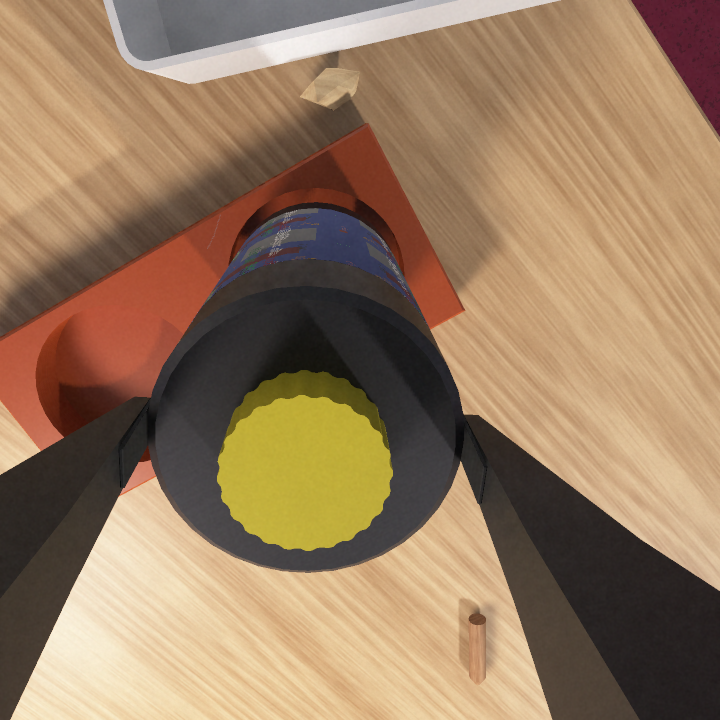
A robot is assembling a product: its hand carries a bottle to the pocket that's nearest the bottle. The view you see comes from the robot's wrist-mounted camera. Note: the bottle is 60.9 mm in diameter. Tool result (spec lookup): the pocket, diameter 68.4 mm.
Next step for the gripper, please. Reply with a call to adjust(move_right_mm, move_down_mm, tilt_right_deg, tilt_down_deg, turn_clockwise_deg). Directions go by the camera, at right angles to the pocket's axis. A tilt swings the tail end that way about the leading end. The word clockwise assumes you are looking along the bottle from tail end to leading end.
adjust(0.0, -0.1, 0, 0, 0)
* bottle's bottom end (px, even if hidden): [316, 284]
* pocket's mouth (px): [316, 278]
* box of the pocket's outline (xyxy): [228, 188, 404, 360]
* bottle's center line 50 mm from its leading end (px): [314, 321]
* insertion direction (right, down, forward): [-0.05, -0.33, 0.94]
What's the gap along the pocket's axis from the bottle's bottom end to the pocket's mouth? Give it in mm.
Unclear when looking along the axis: probably 0 to 20 mm. A look from the side would settle it.
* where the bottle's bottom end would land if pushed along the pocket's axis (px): [317, 278]
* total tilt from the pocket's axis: 0 deg
